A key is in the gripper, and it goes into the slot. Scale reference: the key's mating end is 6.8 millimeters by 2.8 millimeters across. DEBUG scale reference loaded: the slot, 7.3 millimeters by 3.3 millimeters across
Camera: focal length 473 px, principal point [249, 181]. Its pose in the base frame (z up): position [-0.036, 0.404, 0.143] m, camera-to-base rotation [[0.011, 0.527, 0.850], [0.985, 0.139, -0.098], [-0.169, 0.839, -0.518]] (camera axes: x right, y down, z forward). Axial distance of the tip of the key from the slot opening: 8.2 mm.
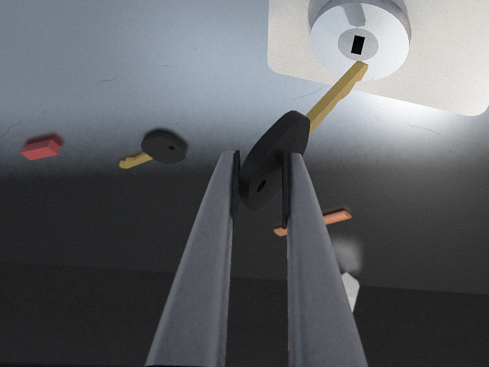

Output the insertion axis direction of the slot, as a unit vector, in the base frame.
[0.00, 0.14, -0.99]
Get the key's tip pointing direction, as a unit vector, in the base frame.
[-0.01, 0.49, -0.87]
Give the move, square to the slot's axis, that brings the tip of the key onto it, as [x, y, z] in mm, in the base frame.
[0.1, -3.5, -0.5]
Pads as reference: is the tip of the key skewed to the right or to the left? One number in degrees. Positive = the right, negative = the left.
37
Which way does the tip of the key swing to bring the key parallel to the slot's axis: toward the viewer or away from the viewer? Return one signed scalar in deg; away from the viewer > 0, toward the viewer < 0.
1
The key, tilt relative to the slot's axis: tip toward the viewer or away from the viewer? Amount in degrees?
1° toward
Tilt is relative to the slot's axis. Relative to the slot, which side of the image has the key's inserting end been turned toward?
Right
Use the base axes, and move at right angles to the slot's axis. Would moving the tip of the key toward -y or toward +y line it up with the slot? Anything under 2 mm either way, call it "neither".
-y
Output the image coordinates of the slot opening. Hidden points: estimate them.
[357, 45]
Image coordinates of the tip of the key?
[364, 65]
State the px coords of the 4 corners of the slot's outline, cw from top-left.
[354, 34], [365, 37], [360, 54], [350, 52]
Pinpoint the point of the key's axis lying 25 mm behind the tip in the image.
[317, 115]
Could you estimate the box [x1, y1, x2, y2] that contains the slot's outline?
[350, 34, 365, 54]
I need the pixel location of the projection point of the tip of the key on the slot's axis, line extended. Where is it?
[352, 63]
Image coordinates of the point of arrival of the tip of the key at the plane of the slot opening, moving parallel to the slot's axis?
[368, 47]
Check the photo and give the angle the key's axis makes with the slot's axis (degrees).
21
